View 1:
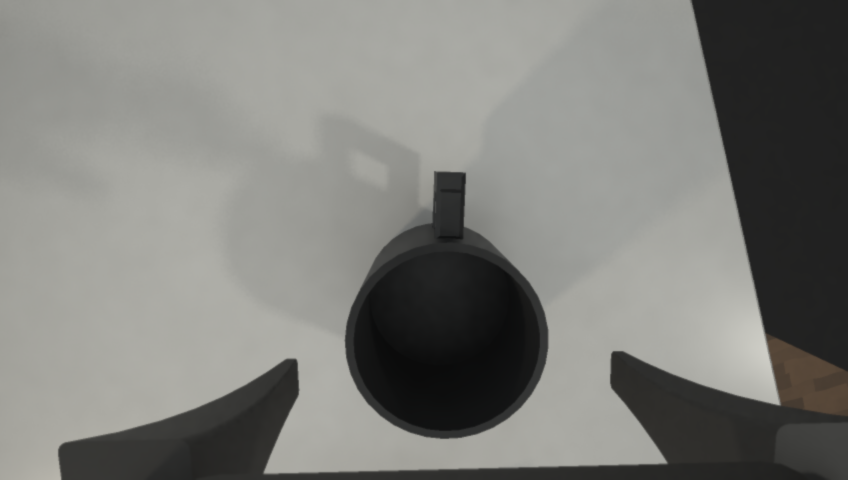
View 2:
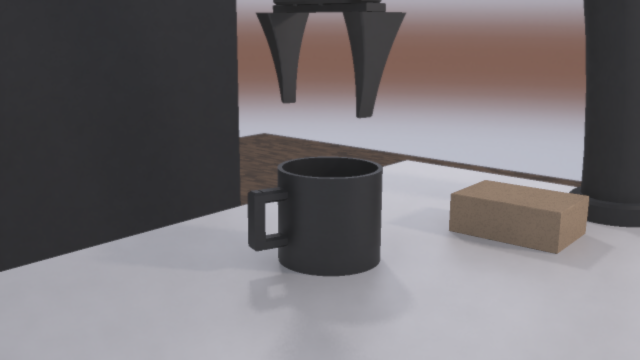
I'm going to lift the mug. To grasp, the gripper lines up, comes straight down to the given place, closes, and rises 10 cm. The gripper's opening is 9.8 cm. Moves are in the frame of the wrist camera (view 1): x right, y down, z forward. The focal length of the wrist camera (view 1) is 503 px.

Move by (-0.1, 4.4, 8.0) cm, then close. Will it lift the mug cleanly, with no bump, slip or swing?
No.
